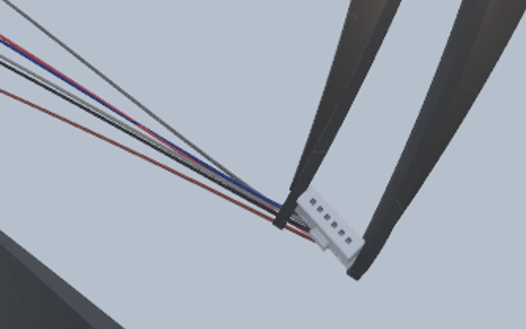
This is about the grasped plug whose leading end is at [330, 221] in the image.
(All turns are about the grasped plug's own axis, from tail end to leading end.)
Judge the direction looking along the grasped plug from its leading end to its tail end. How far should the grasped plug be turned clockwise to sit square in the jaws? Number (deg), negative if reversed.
-15

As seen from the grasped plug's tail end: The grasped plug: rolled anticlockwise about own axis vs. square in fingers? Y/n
yes

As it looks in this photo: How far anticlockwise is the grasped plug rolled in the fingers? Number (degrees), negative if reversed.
-15
